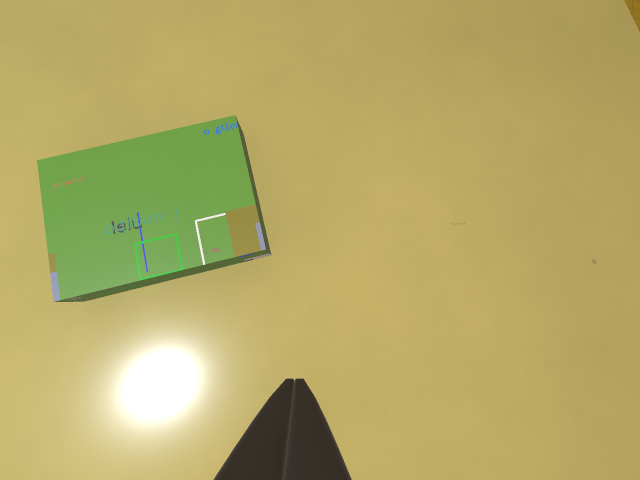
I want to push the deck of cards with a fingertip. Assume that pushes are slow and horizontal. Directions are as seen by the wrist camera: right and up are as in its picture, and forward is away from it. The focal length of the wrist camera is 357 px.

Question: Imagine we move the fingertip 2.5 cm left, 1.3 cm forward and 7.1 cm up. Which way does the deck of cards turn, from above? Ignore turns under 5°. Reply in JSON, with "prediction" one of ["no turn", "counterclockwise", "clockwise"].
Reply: {"prediction": "counterclockwise"}

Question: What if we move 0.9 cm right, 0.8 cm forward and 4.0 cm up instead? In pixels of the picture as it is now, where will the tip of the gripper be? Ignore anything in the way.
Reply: [318, 291]

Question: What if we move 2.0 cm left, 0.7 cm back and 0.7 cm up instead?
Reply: [240, 384]

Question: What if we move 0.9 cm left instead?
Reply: [272, 394]

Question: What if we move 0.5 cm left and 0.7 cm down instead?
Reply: [282, 411]

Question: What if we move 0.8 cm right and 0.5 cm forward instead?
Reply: [314, 388]

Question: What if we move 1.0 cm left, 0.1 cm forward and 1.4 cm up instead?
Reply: [270, 360]
